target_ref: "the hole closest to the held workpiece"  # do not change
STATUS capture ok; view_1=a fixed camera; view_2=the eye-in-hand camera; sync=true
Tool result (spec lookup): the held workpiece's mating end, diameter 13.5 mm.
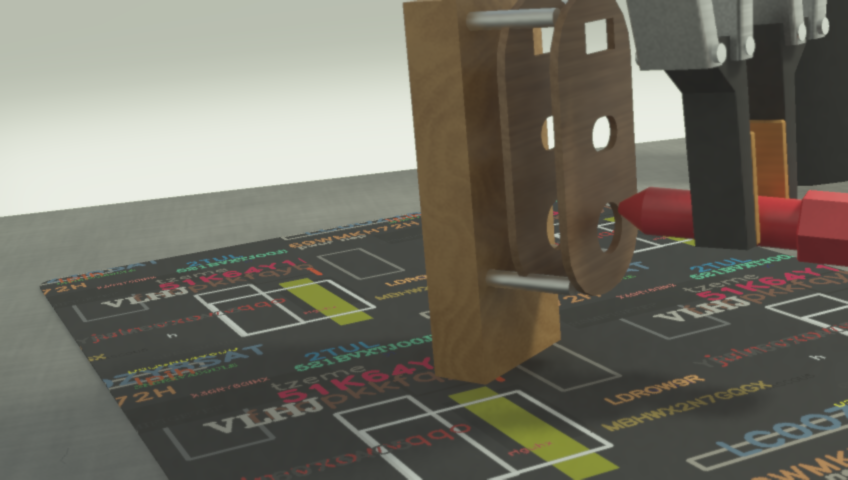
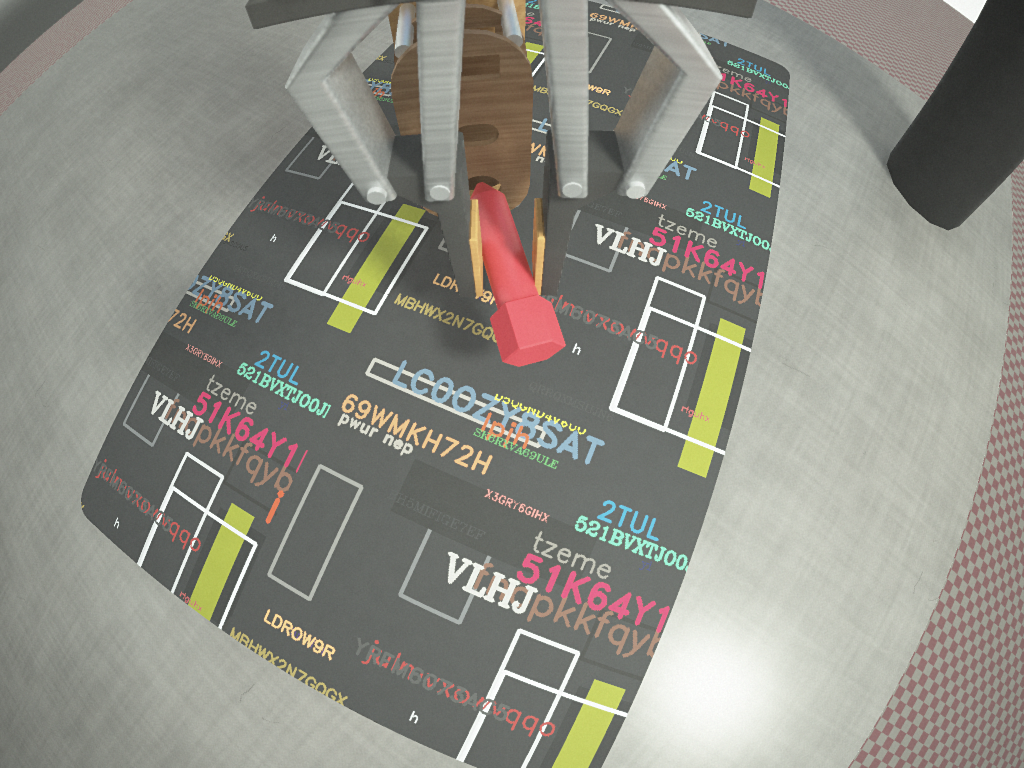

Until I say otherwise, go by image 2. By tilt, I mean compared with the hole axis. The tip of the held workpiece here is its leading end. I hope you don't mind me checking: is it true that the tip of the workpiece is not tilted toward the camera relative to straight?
No
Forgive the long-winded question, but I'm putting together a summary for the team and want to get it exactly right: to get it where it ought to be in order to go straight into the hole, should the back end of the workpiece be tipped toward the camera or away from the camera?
Toward
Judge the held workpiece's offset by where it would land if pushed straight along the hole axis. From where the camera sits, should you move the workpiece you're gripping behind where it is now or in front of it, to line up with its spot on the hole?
Behind
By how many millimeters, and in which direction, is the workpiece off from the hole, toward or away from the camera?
6.1 mm toward the camera
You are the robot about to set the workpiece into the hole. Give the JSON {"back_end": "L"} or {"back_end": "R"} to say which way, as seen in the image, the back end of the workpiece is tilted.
{"back_end": "R"}
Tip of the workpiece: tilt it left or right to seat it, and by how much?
Right by 10°
